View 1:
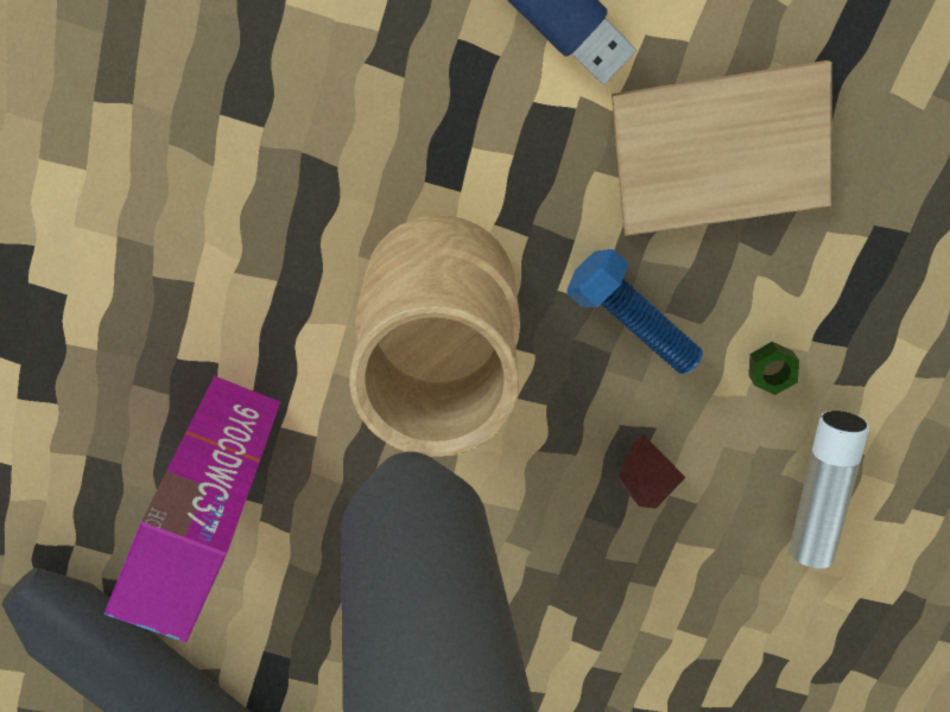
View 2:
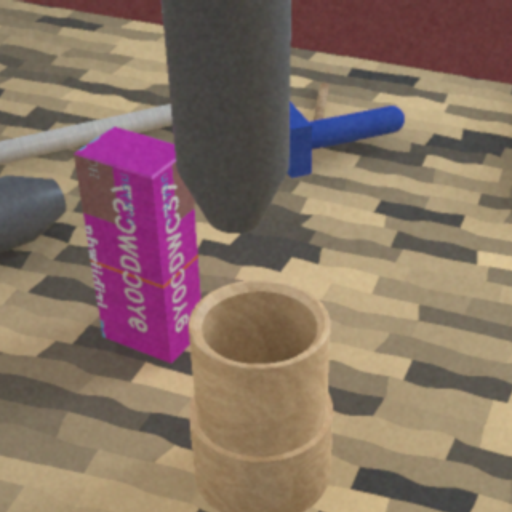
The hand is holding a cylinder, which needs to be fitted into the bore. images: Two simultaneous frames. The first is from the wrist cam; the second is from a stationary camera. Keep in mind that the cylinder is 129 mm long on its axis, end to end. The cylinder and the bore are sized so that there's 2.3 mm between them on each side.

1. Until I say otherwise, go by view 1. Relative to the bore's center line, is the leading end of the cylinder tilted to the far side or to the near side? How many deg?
1° to the far side
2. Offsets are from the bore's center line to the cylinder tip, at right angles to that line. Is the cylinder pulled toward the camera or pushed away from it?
pushed
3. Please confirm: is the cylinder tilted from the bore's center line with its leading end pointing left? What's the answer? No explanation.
yes
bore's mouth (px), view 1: [434, 385]
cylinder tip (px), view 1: [408, 482]
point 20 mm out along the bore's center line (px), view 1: [432, 427]
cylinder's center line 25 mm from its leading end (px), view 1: [417, 554]
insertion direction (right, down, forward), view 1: [0.00, -0.43, 0.90]
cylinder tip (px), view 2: [234, 215]
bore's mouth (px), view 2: [259, 321]
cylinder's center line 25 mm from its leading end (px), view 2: [231, 135]
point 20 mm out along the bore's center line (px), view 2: [258, 262]
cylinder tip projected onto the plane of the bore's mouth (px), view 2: [238, 309]
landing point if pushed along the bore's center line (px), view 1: [415, 409]
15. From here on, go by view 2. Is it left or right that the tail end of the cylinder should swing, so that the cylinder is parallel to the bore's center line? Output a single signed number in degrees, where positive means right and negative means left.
0
